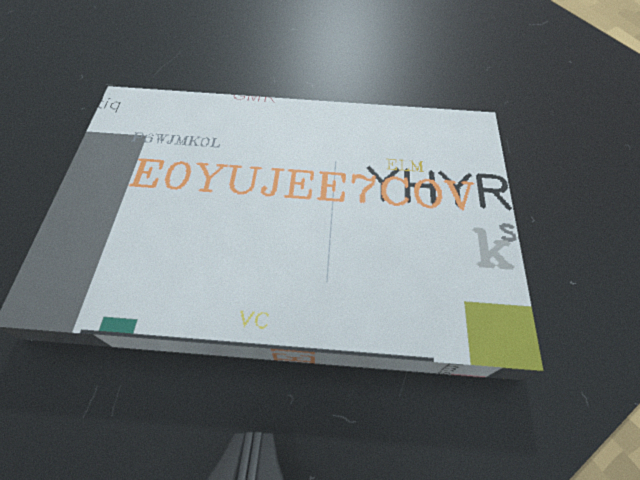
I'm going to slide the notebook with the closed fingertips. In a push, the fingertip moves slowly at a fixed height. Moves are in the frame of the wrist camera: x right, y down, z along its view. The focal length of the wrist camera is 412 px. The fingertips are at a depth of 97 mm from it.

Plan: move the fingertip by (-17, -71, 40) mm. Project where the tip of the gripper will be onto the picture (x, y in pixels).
(222, 178)

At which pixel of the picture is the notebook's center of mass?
(286, 212)

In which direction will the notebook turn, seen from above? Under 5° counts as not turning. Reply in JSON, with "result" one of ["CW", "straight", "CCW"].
{"result": "CW"}
